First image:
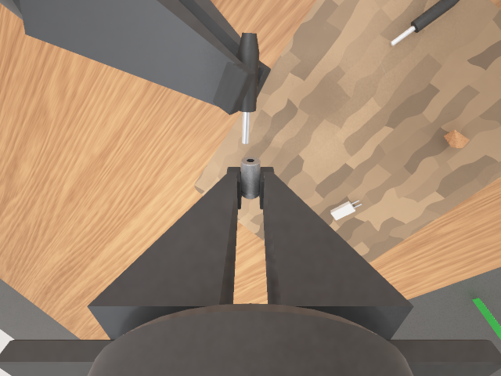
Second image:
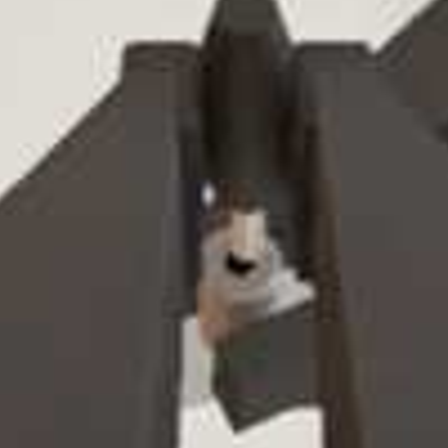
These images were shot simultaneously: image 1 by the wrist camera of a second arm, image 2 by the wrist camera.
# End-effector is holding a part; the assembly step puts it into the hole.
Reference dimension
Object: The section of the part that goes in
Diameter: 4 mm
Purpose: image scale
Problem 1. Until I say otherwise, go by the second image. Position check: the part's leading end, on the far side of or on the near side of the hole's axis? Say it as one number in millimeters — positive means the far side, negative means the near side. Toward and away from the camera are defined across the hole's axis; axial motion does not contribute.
-2.7
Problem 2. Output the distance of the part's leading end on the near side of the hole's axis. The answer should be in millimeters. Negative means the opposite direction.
+2.7
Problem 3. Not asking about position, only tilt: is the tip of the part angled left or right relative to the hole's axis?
right
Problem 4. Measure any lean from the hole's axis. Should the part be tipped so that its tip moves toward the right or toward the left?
Its tip should move toward the left.
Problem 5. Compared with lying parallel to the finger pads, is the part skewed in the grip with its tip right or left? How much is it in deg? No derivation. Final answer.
0°
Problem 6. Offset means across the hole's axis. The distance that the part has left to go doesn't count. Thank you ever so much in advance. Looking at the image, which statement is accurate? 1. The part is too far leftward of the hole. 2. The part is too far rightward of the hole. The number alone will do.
2
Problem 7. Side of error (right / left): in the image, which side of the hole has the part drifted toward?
Right
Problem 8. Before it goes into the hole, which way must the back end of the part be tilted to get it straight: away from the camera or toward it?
The back end must be tilted 2° toward the camera.
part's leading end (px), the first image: (245,143)
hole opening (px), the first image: (250,160)
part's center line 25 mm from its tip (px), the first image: (247,95)
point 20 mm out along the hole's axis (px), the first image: (250,126)
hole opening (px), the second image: (239,262)
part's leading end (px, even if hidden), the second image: (248,248)
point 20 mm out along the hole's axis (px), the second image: (242,194)
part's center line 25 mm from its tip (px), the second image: (247,146)
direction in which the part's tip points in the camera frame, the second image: [-0.01, 0.50, 0.87]
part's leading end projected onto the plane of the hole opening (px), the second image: (246,280)
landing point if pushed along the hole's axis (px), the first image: (245,160)
